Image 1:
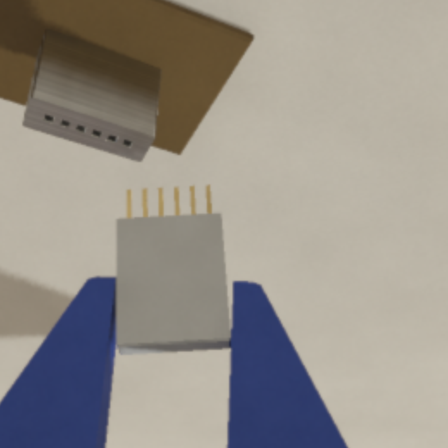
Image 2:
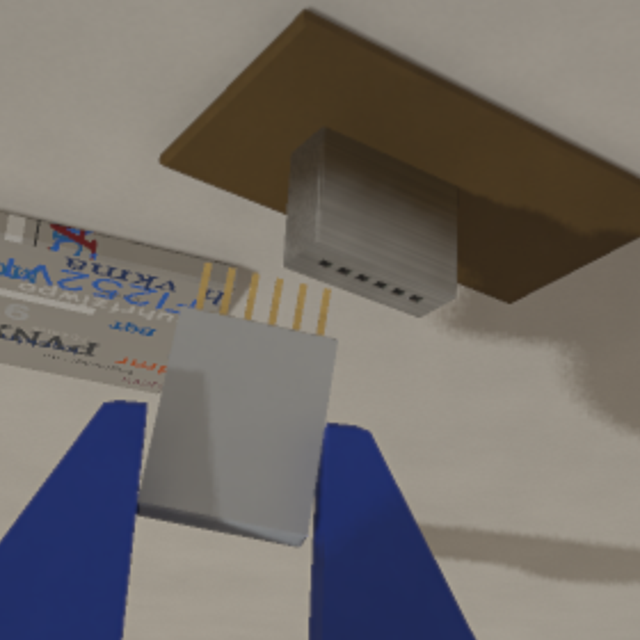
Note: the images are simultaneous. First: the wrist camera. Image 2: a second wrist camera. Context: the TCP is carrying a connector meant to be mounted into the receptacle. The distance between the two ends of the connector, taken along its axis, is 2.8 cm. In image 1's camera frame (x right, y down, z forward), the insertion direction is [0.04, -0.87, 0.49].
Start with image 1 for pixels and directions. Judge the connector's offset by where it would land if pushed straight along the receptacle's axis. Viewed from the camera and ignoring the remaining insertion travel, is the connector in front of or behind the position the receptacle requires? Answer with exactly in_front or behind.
behind
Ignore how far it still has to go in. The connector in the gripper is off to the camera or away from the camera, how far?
Away from the camera, 4.9 mm.
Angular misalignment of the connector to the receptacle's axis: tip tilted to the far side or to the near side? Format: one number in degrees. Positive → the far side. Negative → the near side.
-1
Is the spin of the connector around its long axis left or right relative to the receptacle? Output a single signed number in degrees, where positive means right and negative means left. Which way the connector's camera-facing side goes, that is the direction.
-25
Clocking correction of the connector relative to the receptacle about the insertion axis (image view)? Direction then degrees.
CW 25 deg
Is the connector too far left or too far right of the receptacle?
right
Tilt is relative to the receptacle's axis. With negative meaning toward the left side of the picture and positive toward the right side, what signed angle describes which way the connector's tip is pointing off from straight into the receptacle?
-6°
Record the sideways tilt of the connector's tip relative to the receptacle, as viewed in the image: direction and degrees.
Left, 6°
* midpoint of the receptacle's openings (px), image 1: (88, 131)
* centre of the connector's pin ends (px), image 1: (168, 188)
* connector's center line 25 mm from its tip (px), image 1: (173, 329)
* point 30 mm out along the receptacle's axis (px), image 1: (62, 298)
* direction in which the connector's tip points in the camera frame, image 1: [-0.06, -0.89, 0.46]
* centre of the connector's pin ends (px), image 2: (267, 277)
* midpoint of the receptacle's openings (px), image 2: (371, 282)
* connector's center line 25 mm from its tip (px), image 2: (225, 499)
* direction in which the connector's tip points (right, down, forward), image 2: [0.16, -0.90, 0.40]
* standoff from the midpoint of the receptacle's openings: 5.1 mm
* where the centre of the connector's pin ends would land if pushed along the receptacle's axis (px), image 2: (271, 235)
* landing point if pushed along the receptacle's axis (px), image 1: (170, 163)
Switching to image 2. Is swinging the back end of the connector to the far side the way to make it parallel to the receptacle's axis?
yes
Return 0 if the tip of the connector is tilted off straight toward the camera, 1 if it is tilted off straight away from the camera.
1
